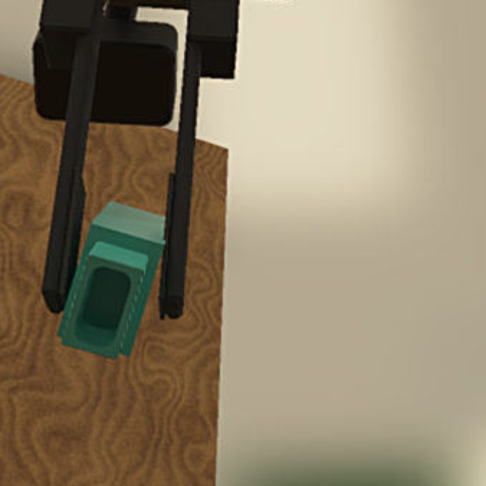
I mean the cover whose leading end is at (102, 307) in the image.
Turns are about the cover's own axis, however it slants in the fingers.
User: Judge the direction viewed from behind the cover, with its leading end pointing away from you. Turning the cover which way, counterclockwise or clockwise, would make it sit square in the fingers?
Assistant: Clockwise
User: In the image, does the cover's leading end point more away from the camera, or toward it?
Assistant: Toward
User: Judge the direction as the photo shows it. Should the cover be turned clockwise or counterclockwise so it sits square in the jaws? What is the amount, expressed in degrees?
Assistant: Counterclockwise, 14°
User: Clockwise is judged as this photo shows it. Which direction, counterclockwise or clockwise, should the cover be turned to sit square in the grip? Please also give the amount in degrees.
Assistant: Counterclockwise, 14°
